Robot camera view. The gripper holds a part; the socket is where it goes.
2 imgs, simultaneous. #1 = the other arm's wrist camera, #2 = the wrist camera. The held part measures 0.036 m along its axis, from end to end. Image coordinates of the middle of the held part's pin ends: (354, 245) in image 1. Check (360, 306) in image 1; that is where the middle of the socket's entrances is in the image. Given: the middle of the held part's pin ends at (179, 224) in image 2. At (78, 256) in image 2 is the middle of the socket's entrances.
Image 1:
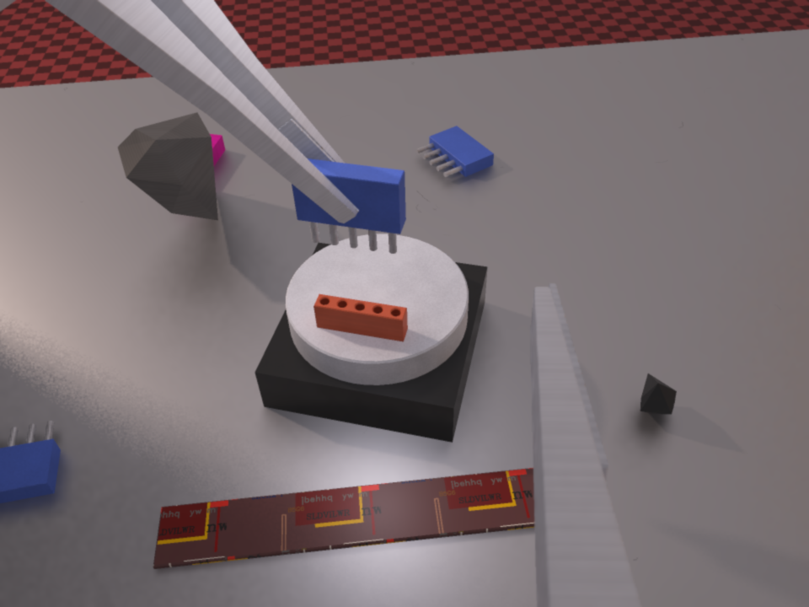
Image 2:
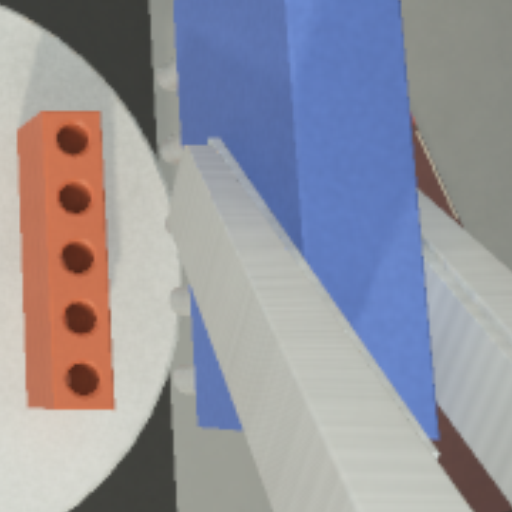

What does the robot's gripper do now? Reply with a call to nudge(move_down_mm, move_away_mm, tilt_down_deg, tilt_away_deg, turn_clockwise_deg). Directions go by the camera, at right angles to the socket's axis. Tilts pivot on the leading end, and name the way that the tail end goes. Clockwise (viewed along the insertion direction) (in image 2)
nudge(-0.1, -0.1, 0, 0, 0)
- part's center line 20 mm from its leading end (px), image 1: (350, 205)
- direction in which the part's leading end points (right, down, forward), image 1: [0.02, 0.70, 0.71]
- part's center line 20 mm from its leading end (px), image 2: (264, 197)
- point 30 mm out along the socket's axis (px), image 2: (161, 229)
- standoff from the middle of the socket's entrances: 34.8 mm
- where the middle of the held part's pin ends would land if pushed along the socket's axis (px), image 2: (80, 257)
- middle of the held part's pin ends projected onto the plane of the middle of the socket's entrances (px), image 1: (359, 306)
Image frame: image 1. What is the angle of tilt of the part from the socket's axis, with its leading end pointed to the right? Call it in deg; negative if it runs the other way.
0
